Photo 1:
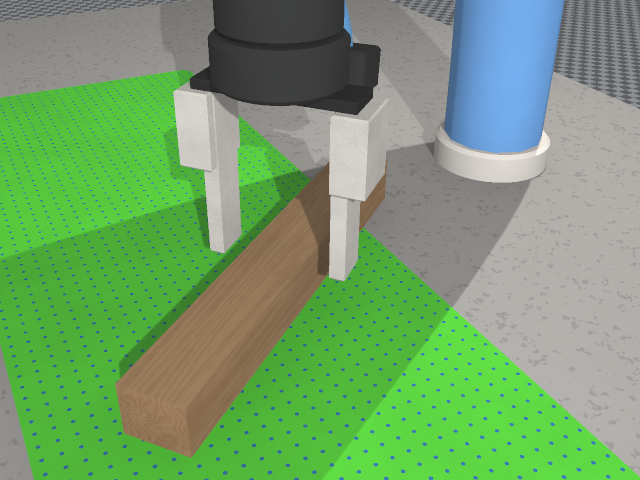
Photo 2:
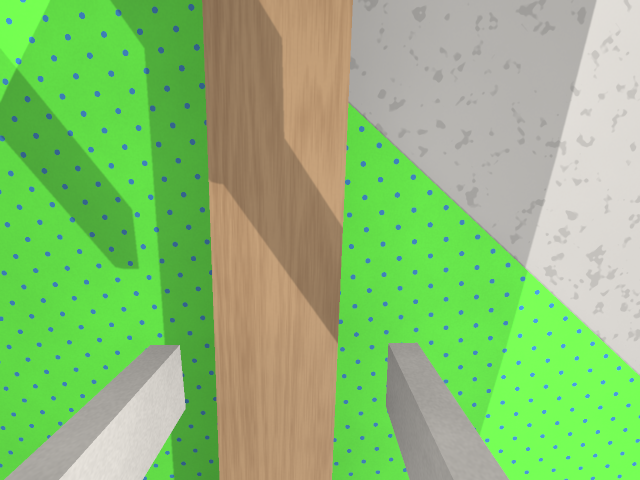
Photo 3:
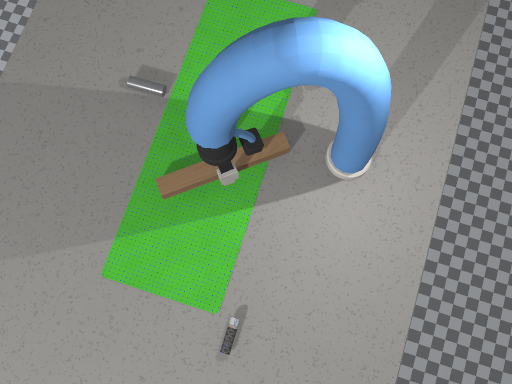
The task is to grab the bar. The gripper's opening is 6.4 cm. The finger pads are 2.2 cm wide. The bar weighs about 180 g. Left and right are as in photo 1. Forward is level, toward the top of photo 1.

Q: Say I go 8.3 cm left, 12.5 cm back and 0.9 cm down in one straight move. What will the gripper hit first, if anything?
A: The bar
